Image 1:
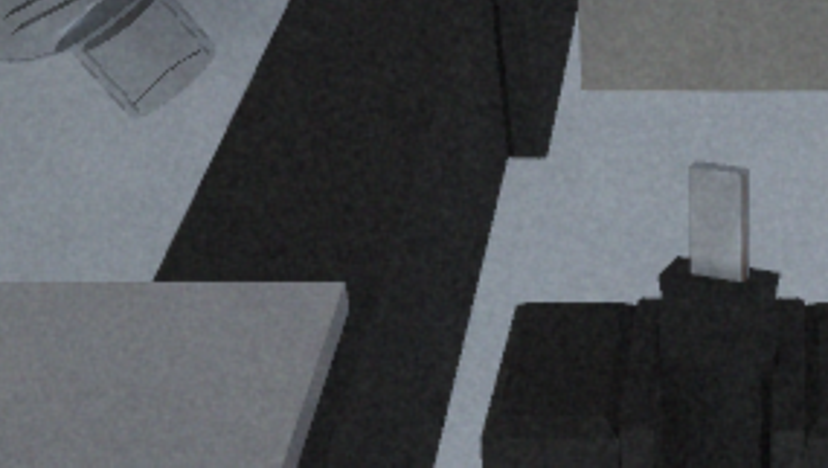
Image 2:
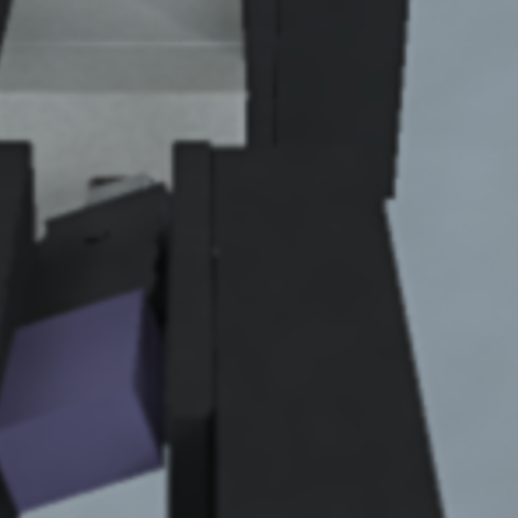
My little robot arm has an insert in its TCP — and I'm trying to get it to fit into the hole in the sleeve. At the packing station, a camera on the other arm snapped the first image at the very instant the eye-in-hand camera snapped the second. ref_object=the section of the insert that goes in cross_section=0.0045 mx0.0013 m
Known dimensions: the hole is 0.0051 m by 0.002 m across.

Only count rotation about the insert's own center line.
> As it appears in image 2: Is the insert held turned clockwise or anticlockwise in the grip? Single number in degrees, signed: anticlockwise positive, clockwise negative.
19
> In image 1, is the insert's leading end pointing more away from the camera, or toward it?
Toward
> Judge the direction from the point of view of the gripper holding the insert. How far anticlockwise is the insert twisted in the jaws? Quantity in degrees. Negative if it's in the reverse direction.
19
